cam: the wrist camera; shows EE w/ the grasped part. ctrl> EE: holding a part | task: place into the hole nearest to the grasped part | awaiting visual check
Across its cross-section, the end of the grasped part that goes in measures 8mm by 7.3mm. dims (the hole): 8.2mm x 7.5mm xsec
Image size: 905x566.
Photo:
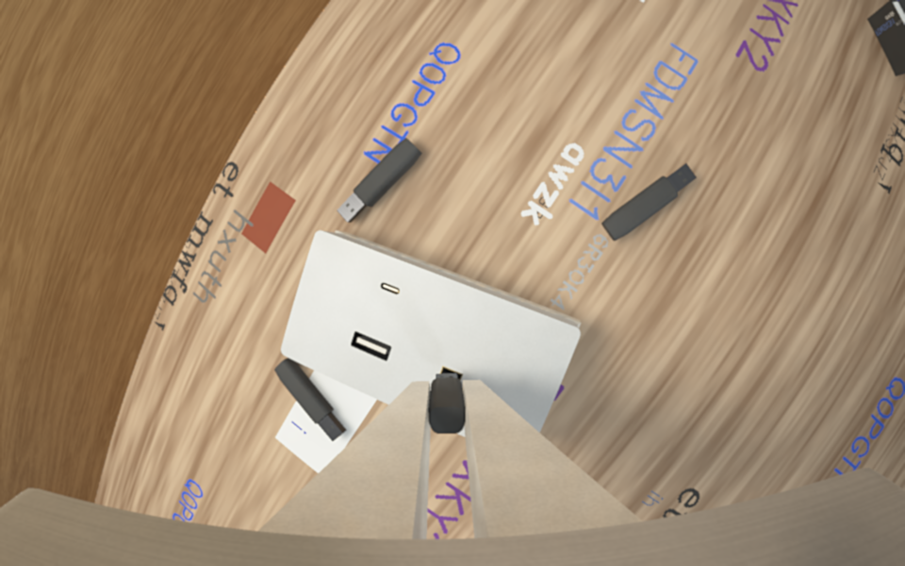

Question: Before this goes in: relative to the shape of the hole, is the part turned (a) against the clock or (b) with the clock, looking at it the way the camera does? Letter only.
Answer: a

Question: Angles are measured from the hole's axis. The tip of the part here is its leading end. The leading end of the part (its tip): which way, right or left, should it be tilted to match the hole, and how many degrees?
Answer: Right, 12°

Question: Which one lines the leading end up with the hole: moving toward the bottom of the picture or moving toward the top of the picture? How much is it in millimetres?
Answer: Up, 0.1 mm
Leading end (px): [446, 382]
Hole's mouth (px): [449, 379]
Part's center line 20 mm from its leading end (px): [446, 396]
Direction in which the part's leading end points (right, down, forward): [-0.03, -0.05, 1.00]
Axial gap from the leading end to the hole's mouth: 5.4 mm
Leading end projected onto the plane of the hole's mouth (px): [449, 379]
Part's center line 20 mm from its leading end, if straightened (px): [434, 395]
